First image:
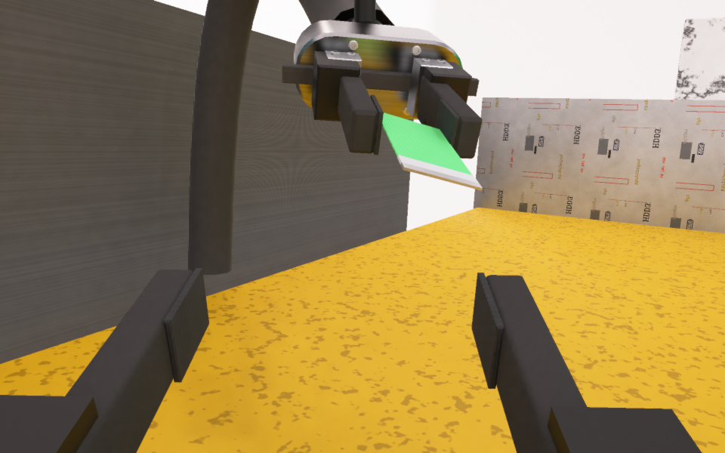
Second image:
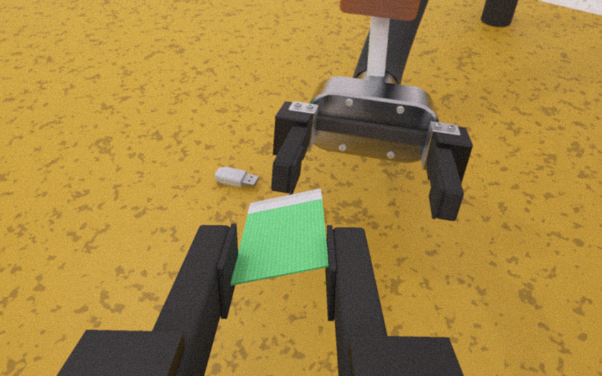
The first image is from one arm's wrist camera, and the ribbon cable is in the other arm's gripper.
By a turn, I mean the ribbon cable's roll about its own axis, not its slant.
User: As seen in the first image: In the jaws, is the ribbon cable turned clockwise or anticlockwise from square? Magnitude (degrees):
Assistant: 13 degrees clockwise
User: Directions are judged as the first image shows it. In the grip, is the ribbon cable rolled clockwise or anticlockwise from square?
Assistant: Clockwise
